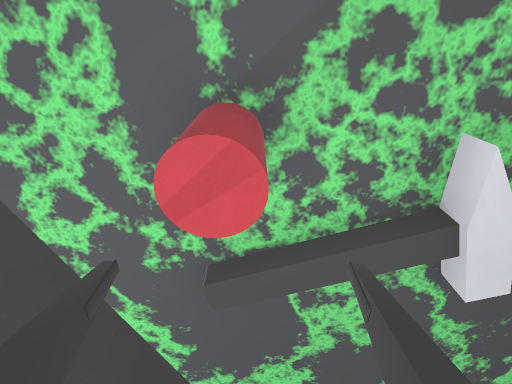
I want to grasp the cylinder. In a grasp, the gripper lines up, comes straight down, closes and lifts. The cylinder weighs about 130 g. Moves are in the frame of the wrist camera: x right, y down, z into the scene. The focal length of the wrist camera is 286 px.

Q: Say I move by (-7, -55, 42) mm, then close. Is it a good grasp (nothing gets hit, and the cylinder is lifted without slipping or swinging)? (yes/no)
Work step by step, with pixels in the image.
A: Open fingertips: (140, 153) and (313, 155)
Their height above the table: 26 mm
Way in: clear.
The fingers overlap it by 50 mm from their tips.
Width at the pads: 48 mm
Once gripped, the pads press on it head-on.
Weight: about 130 g
Center of mass: (221, 160), 1 mm horizontally from the middle of where it's gripped
The pads can hold that.
Answer: yes
